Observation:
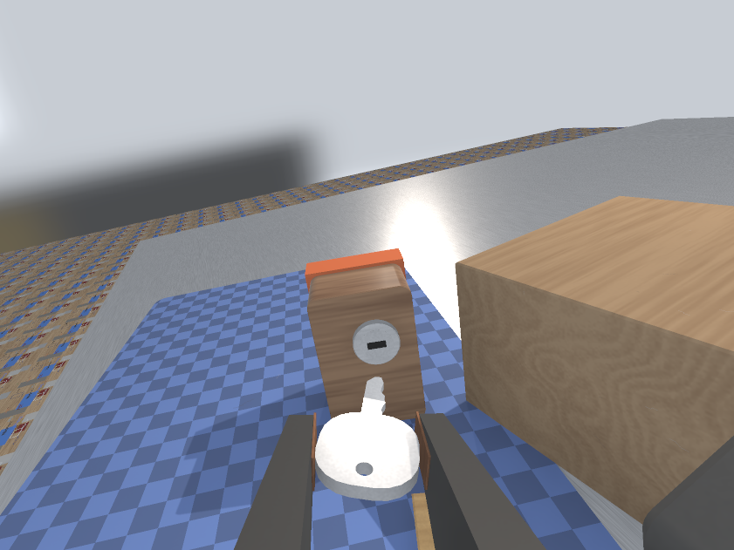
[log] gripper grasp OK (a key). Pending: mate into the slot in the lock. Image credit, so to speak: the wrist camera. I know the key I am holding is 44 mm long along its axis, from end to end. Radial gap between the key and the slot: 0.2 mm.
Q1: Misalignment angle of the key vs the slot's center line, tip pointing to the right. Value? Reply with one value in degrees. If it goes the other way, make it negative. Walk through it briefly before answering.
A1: Tip at (378, 380)
30 mm back along its center line: (368, 447)
If it were straight, that would be at (390, 455)
The difference has a component of 20.7 px to the left
At about 4.05 px/mm, that's 20.7 / 4.05 = 5.1 mm
Its back end leans asin(5.1 / 30) = 10° that way, so its tip points to the right
=> +10
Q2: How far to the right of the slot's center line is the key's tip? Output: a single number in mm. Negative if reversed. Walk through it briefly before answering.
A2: Tip at (378, 380), slot at (376, 345)
Gap along the axis ≈ 21.6 mm
Pushed straight in, it lands at (372, 343)
Its miss has a component of 4.5 px to the left
Scale that way ≈ 2.74 px/mm
Offset = 4.5 / 2.74 = 1.6 mm
=> -1.6
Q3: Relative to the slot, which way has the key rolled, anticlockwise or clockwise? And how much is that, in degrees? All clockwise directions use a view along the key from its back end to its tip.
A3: Clockwise, 10°
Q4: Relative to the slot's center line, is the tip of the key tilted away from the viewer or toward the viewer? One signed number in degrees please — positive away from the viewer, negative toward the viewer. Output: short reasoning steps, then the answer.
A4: Tip at (378, 380)
30 mm back along its center line: (368, 447)
If it were straight, that would be at (390, 455)
The difference has a component of 9.1 px toward the viewer
At about 3.16 px/mm, that's 9.1 / 3.16 = 2.9 mm
Its back end leans asin(2.9 / 30) = 6° that way, so its tip points away from the viewer
=> +6
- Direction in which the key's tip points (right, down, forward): [0.17, -0.27, 0.95]
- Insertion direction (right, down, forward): [-0.02, -0.34, 0.94]
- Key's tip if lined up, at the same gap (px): (383, 381)
